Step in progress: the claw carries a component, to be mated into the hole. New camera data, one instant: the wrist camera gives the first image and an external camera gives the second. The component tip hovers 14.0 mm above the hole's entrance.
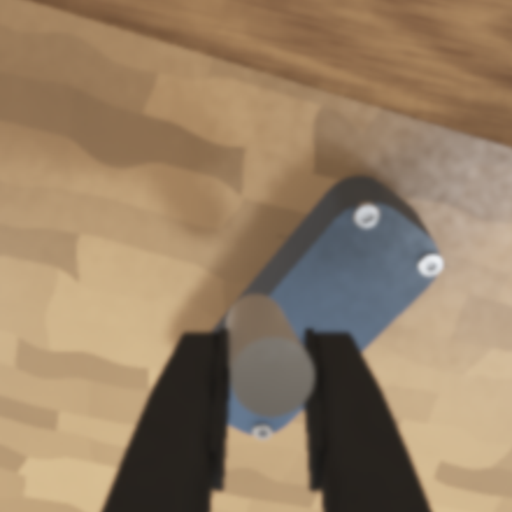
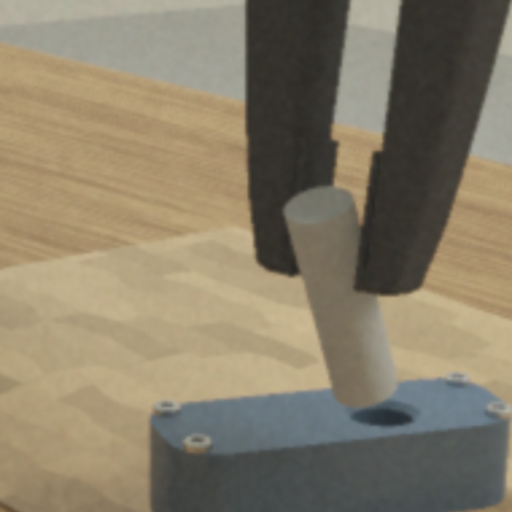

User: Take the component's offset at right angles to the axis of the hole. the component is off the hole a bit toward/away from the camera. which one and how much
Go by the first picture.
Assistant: toward, 20.6 mm

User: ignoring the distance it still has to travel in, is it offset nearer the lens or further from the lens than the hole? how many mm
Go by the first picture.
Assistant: nearer the lens, 20.6 mm

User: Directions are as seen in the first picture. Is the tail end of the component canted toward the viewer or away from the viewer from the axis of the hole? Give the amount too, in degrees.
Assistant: 20.4° toward

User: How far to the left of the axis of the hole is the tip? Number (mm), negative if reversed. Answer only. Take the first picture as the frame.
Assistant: +6.5

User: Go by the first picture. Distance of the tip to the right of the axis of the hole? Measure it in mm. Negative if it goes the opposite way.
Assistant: -6.5

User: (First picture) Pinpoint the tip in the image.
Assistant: x=255, y=322

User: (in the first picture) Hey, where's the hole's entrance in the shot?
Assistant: x=278, y=354

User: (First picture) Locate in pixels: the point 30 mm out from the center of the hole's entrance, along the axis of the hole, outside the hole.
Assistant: x=280, y=421

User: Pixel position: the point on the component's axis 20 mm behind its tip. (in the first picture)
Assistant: x=261, y=340

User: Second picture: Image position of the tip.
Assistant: x=365, y=387

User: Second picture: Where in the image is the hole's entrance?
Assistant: x=382, y=412

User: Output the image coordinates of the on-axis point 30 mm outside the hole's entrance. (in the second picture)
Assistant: x=388, y=295

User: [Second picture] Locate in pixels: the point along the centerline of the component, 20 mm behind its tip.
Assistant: x=347, y=316

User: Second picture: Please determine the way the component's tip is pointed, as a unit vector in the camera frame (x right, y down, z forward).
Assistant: [0.16, 0.79, 0.60]

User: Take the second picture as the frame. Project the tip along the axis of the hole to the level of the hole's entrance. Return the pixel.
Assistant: x=363, y=443

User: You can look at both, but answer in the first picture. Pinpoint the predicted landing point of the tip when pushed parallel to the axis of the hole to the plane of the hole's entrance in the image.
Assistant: x=256, y=296
